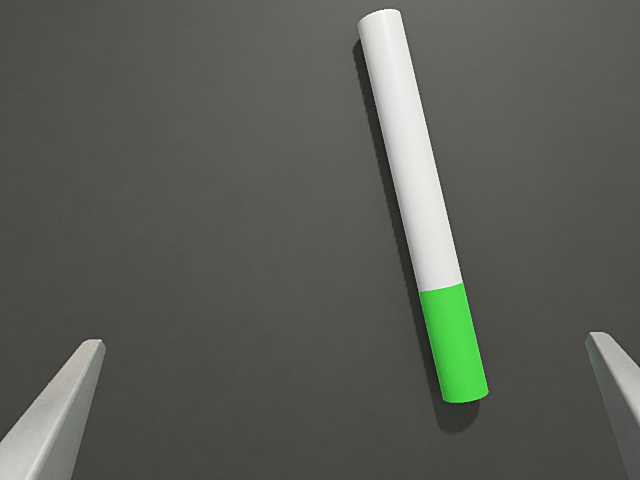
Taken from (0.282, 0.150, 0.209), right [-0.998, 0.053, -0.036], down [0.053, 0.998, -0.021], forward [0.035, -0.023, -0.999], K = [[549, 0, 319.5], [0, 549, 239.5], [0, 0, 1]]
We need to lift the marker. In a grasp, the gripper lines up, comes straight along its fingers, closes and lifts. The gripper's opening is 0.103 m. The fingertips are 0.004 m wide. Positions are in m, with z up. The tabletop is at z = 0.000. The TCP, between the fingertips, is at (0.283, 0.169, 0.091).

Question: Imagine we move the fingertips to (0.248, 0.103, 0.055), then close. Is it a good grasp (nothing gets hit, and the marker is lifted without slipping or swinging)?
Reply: No
